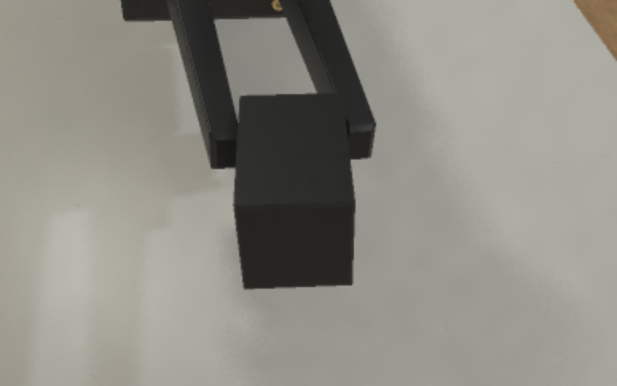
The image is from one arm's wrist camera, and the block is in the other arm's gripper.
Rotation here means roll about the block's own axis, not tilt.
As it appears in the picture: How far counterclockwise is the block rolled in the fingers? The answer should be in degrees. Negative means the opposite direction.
+5
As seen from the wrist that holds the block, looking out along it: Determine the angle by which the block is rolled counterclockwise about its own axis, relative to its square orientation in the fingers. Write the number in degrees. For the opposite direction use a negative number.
-5
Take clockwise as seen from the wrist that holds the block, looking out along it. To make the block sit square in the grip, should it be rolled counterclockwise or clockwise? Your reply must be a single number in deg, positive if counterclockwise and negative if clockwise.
+5
